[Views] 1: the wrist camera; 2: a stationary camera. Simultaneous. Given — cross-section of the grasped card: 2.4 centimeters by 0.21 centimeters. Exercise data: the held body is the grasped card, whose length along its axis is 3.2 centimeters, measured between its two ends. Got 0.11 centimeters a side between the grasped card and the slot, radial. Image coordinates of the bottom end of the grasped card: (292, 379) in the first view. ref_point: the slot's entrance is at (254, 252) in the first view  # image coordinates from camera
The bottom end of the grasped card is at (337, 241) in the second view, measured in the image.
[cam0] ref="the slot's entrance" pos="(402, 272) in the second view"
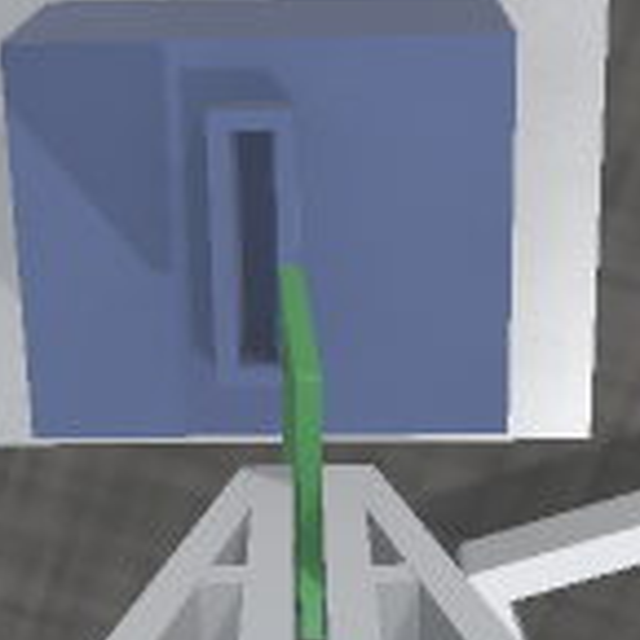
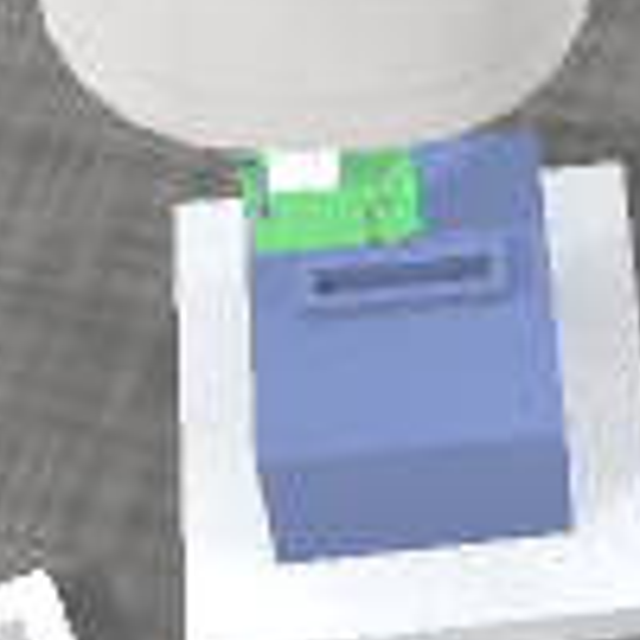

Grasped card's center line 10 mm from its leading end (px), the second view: (332, 208)
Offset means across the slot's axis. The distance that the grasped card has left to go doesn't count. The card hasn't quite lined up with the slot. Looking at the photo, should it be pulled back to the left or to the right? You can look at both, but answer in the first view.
It should be pulled back to the left.
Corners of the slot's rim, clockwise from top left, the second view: (314, 268), (488, 251), (490, 275), (315, 292)
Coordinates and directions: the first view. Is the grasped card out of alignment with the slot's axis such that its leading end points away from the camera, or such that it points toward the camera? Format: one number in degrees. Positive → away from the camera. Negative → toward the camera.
+1
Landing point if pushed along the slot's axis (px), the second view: (347, 302)
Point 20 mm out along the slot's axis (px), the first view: (243, 310)
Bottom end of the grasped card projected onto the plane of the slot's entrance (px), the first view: (297, 325)
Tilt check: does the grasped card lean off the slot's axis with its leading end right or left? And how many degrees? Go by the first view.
4° left
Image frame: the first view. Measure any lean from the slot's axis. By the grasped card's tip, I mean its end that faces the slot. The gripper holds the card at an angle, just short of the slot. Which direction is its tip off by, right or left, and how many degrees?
Left, 4 degrees
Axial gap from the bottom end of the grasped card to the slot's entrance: 17 mm
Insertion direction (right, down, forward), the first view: [0.04, -0.36, 0.93]
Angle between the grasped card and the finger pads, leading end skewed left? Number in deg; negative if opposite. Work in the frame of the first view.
+3
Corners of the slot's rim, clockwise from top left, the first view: (229, 133), (270, 132), (277, 365), (238, 366)
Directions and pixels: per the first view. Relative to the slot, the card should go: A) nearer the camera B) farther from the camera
A
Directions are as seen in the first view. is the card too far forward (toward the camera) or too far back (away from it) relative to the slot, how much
too far back, 8 mm
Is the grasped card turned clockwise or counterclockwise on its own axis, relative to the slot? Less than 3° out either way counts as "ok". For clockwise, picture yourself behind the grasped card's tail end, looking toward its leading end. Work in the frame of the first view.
ok
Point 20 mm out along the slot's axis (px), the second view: (392, 199)
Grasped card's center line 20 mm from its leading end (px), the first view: (302, 456)
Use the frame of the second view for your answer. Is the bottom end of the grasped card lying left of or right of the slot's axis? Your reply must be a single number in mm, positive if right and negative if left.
-9
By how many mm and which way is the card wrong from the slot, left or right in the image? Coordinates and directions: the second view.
9 mm left
